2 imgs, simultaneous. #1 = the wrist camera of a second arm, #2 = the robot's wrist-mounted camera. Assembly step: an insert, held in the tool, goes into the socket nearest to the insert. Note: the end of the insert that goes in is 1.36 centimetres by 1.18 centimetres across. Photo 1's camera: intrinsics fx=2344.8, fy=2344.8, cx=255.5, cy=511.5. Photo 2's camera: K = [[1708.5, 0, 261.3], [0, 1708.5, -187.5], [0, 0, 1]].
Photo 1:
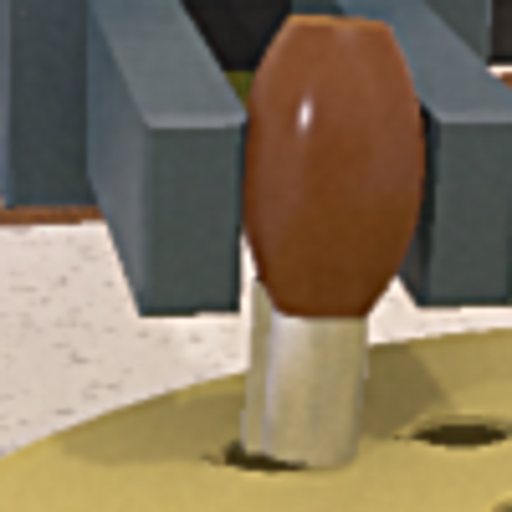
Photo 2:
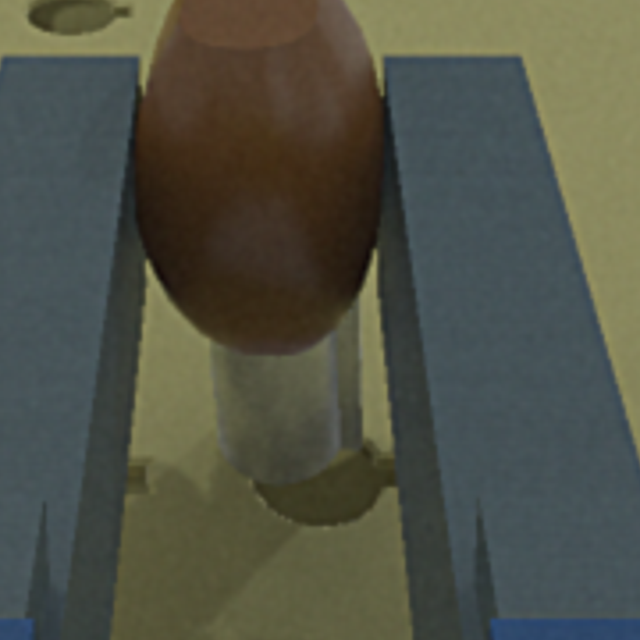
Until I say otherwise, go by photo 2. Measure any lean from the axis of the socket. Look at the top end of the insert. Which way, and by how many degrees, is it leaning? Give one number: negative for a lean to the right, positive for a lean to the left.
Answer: +6°
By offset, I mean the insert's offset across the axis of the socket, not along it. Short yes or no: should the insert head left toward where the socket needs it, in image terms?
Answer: No
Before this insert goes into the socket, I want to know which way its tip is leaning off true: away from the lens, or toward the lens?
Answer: Away from the lens
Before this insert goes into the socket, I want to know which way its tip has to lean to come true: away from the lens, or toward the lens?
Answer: Toward the lens
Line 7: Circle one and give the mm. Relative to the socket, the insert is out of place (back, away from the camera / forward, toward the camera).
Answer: Back, away from the camera, 3.0 mm
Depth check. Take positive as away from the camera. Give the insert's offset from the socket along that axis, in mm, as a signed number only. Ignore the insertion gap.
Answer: +3.0
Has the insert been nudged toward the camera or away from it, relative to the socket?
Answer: Away from it
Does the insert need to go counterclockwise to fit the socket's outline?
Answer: Yes
